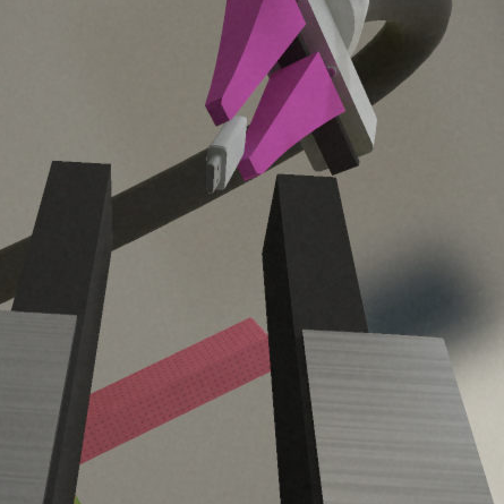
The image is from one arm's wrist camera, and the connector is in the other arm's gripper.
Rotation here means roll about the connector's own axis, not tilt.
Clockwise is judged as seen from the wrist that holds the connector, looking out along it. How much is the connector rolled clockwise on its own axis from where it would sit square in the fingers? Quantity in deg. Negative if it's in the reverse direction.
-31
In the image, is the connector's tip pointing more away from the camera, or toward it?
toward
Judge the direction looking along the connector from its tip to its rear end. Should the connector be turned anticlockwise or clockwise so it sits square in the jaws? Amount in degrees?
anticlockwise, 31°
